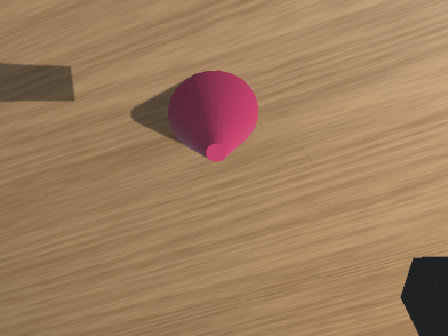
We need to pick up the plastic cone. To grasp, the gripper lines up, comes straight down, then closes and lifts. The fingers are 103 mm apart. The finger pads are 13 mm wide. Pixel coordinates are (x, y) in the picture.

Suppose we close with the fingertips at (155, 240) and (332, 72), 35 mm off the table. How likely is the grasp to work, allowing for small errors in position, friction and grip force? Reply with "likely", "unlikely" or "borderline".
borderline
